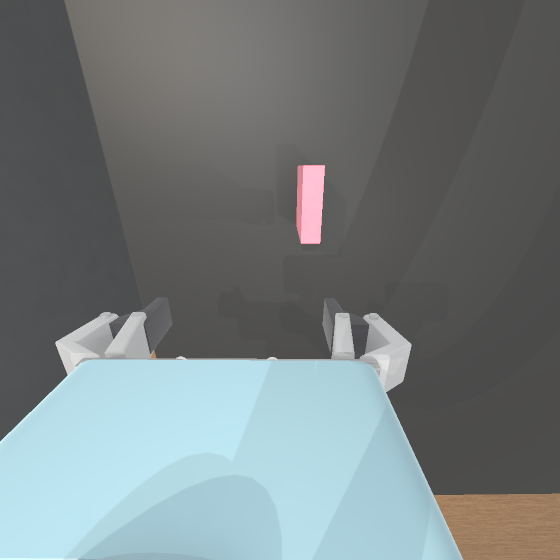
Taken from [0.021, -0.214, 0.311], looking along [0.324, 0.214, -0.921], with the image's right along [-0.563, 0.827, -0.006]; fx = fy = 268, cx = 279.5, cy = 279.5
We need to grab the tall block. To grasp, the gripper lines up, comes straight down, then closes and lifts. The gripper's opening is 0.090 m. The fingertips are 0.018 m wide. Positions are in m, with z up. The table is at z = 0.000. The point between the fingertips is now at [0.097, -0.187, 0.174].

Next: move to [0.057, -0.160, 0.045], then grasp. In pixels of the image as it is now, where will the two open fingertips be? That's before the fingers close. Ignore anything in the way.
[260, 231] and [350, 232]

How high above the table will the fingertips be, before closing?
0.045 m

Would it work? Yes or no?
Yes
